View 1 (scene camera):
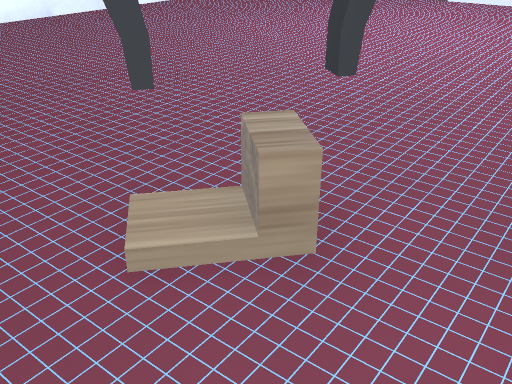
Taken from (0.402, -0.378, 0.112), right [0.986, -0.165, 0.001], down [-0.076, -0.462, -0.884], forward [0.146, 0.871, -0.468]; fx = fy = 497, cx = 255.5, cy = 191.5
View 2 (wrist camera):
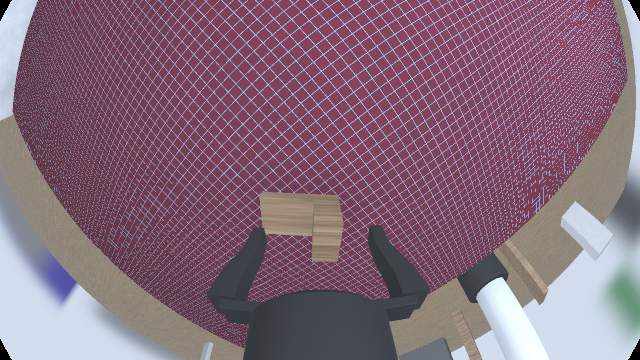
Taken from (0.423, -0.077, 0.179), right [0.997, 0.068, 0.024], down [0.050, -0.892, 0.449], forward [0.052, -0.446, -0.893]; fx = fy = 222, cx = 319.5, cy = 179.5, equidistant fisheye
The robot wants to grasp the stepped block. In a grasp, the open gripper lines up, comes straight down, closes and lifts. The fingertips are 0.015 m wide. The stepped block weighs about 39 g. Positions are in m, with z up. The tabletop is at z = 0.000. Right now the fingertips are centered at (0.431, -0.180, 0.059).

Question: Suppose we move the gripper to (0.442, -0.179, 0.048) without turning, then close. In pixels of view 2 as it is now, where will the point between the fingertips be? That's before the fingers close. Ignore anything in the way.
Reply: (332, 224)

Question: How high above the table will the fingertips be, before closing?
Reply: 0.048 m

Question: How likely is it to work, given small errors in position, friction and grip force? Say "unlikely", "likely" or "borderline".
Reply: unlikely
